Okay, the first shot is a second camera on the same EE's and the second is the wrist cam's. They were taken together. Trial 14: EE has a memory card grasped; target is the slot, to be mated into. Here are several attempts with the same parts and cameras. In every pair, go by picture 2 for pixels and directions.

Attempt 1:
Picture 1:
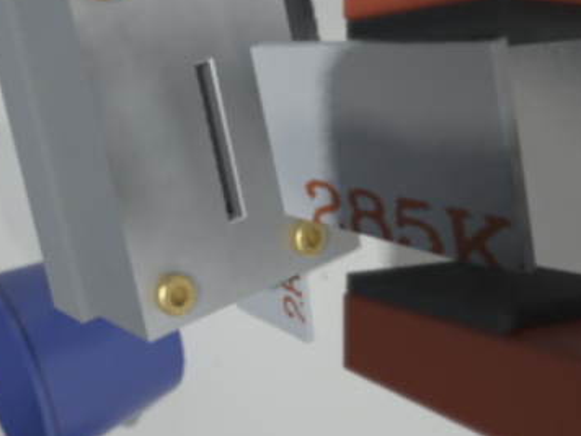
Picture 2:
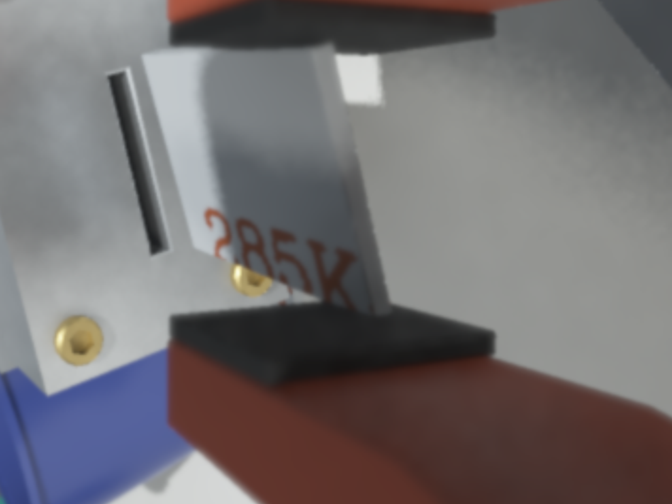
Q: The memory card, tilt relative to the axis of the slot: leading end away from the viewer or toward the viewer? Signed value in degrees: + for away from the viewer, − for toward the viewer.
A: -1

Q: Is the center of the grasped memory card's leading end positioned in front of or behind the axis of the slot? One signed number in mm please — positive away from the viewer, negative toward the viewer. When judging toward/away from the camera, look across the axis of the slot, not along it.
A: -1

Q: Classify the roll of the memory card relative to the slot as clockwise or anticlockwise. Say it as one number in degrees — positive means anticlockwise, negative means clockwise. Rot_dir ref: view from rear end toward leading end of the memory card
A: 4
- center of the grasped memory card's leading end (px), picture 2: (175,150)
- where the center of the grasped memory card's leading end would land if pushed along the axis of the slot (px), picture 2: (134,149)

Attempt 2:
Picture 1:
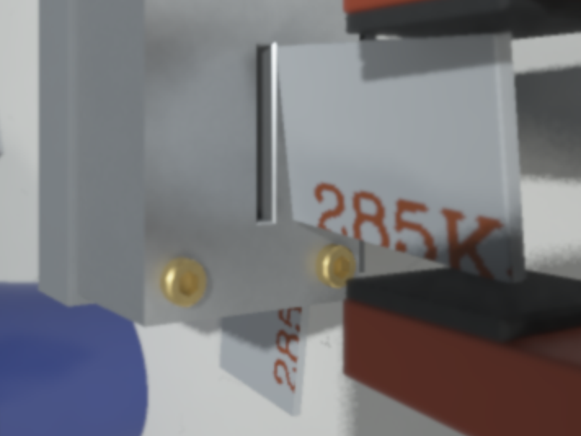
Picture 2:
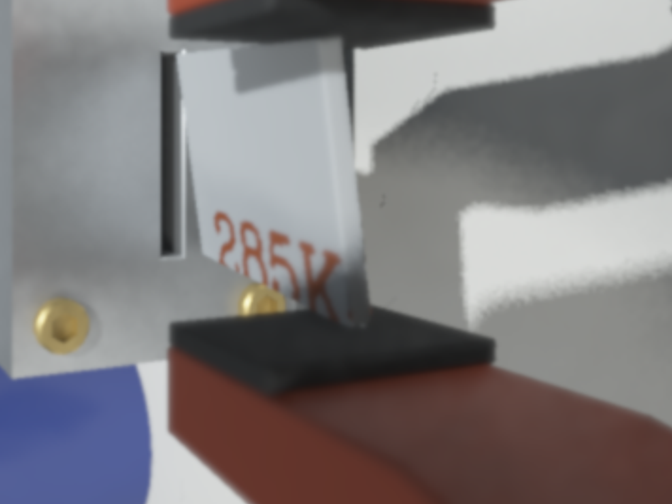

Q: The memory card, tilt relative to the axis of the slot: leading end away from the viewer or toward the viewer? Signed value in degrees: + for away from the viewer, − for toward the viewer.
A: 5

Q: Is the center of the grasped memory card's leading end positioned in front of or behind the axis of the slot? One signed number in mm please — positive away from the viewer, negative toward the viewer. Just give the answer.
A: 2

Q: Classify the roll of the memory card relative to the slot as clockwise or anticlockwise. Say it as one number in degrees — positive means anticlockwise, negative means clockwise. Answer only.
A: 10
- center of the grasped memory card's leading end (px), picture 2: (197,153)
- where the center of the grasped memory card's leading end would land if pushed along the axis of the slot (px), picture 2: (188,153)

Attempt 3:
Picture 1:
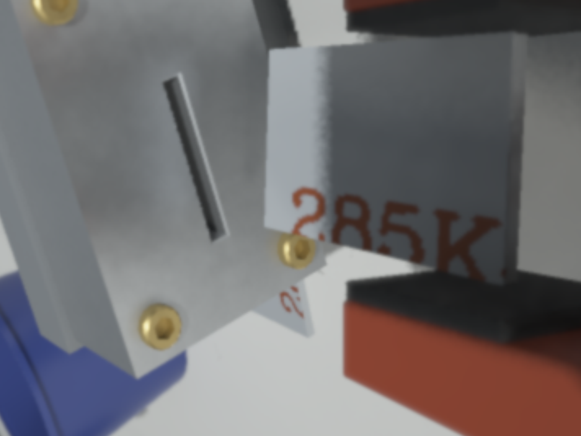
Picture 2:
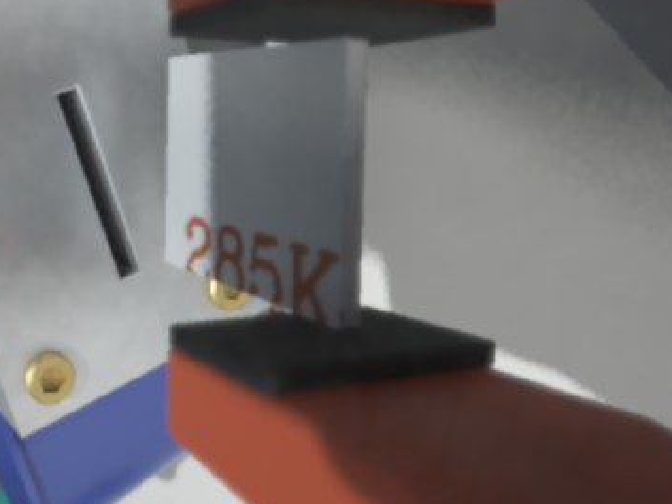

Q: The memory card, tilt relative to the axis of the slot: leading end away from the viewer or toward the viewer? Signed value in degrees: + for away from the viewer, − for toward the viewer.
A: -1

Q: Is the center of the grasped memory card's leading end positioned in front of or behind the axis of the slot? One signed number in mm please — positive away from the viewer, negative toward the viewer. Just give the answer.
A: 6

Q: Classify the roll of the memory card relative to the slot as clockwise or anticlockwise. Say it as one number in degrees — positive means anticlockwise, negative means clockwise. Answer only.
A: -20
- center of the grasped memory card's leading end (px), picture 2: (174,160)
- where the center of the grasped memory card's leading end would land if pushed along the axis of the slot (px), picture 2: (144,158)

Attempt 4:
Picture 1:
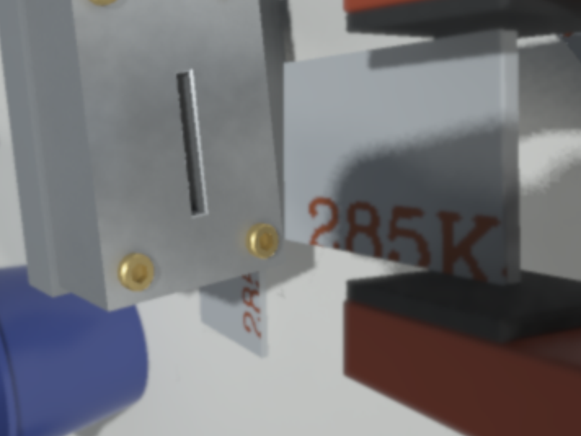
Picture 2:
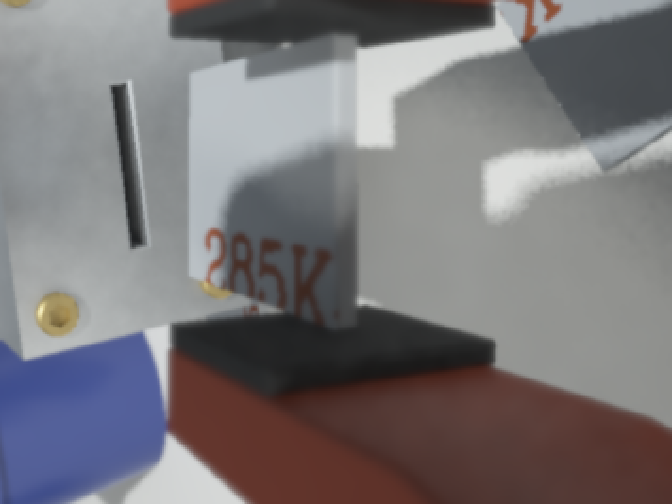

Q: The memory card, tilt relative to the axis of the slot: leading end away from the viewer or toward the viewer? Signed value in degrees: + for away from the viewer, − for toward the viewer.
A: 5

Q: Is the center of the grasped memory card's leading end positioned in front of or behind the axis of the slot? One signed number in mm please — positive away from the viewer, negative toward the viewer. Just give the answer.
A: -2

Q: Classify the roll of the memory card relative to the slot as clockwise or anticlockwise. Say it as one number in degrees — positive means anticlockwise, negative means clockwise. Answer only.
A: -8
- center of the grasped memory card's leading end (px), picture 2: (196,174)
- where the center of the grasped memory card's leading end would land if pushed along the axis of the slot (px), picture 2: (116,167)
